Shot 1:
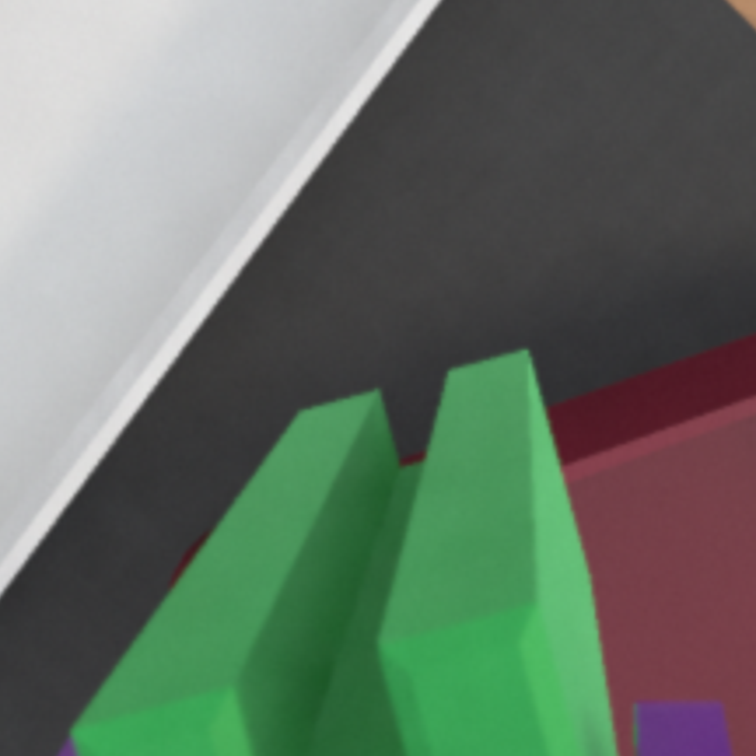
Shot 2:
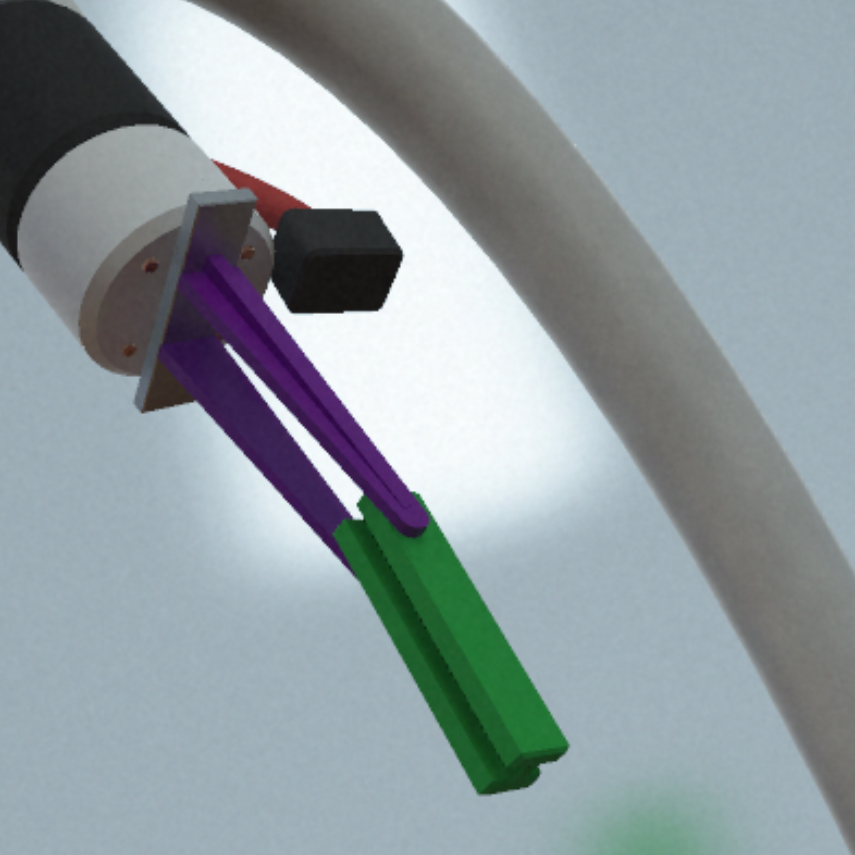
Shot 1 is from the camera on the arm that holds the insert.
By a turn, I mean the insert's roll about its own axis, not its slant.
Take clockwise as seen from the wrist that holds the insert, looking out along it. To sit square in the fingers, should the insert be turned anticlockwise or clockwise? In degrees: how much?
clockwise, 13.7°
